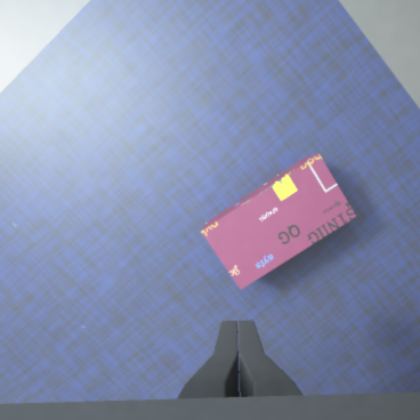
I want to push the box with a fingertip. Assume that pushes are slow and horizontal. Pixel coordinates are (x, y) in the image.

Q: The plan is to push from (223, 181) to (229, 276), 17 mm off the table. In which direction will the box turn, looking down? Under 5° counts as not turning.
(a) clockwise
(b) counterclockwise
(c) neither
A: b
